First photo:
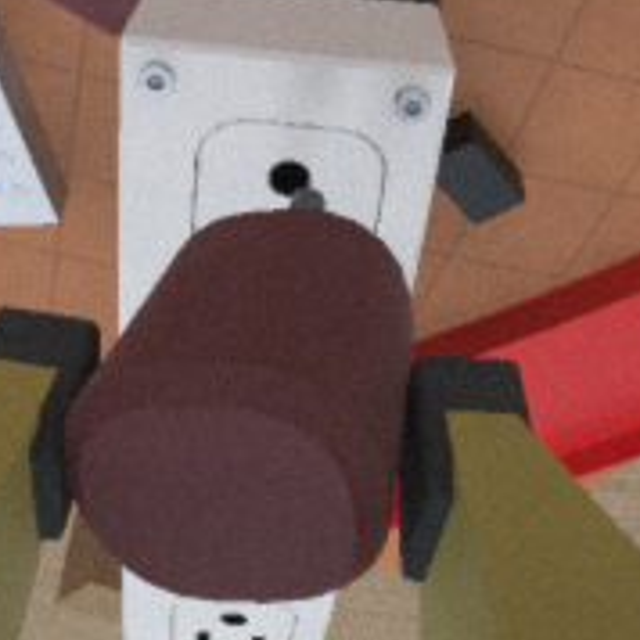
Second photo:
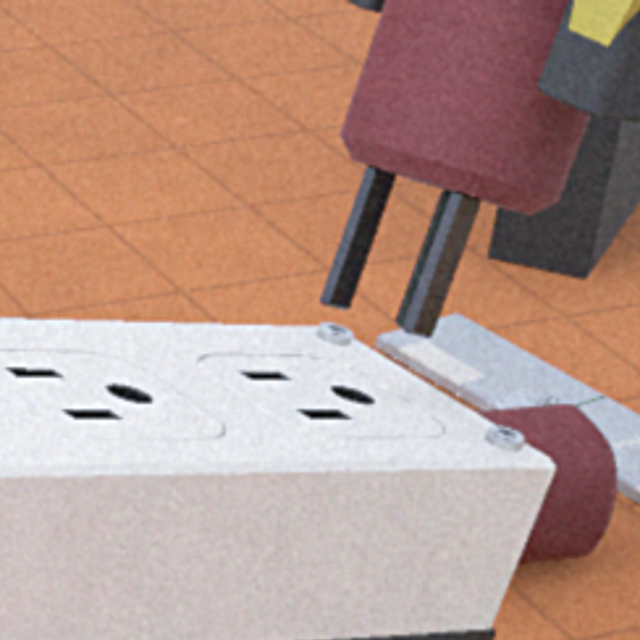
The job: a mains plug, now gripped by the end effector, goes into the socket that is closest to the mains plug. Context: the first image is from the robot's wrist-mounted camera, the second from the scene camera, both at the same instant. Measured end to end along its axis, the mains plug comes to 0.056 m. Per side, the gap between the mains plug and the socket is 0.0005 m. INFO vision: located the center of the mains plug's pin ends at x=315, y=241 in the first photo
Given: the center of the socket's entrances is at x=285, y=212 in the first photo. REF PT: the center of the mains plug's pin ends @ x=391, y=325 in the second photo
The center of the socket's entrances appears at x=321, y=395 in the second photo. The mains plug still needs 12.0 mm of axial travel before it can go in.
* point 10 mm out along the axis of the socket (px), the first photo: x=282, y=251
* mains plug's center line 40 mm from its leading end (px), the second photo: x=499, y=25
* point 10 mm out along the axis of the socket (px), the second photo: x=346, y=326
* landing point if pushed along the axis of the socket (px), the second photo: x=361, y=408
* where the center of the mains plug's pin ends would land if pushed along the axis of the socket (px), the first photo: x=317, y=195

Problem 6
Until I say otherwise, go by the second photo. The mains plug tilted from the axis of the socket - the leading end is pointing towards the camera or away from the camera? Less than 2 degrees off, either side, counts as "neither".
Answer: towards

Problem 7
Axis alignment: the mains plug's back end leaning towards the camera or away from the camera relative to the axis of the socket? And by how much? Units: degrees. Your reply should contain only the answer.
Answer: away, 13 degrees

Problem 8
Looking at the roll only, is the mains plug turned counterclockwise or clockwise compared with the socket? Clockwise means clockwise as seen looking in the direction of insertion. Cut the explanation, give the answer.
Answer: counterclockwise

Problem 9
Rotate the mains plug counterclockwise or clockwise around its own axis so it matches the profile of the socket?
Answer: clockwise

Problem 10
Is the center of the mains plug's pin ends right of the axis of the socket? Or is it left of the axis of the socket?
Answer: right

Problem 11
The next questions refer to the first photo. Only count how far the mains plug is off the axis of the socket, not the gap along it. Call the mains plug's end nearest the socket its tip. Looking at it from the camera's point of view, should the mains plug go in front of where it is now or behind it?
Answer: behind

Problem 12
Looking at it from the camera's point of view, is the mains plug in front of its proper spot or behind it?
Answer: front

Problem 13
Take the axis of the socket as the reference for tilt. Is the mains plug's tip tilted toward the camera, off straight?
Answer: No.

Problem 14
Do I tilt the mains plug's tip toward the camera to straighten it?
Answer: Yes.
